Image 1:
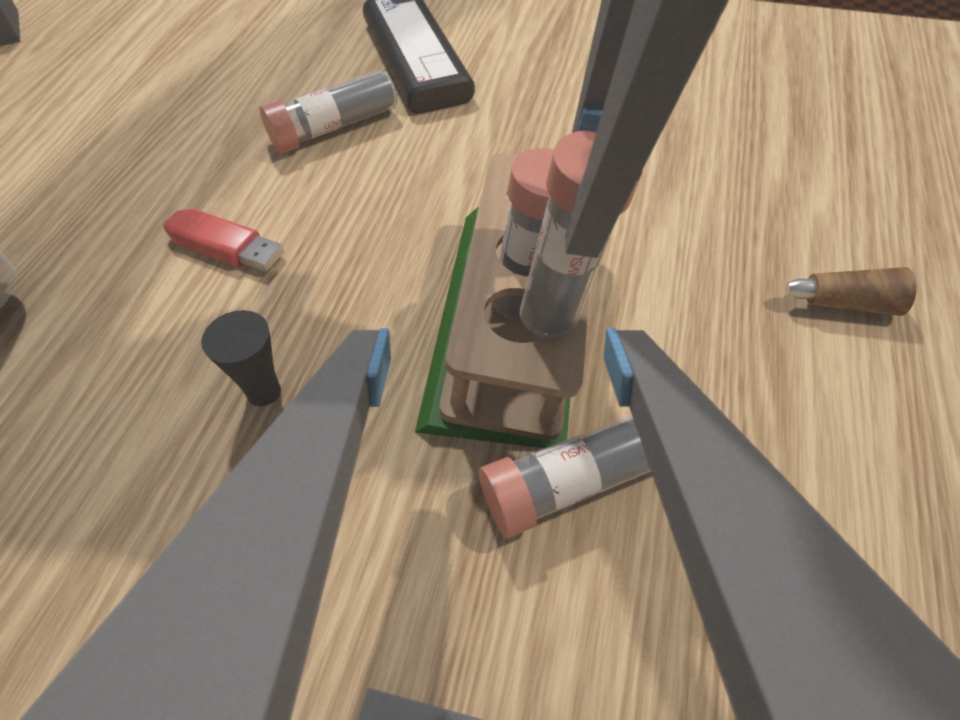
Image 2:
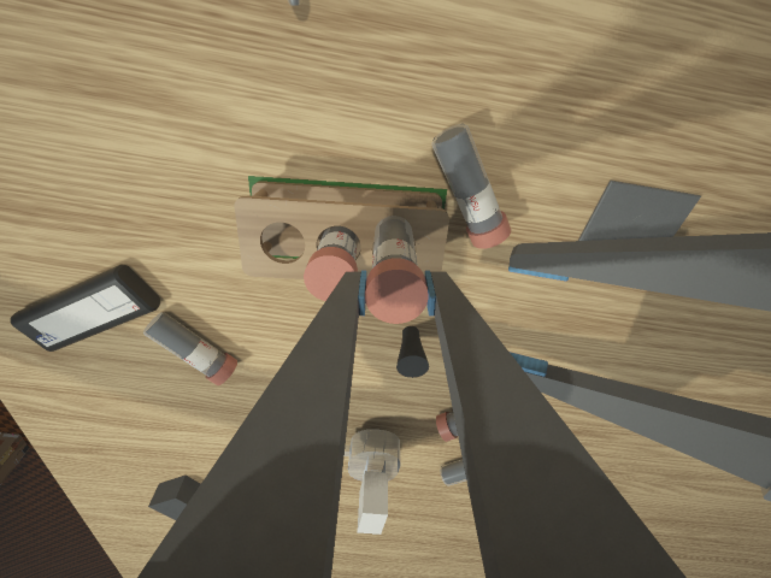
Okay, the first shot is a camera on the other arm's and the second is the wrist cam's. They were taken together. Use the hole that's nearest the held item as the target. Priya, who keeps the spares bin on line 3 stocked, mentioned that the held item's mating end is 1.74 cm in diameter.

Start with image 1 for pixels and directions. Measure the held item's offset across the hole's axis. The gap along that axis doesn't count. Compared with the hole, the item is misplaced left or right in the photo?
Right

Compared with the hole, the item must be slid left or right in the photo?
Left

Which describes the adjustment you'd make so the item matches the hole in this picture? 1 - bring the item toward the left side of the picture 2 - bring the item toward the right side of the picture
1
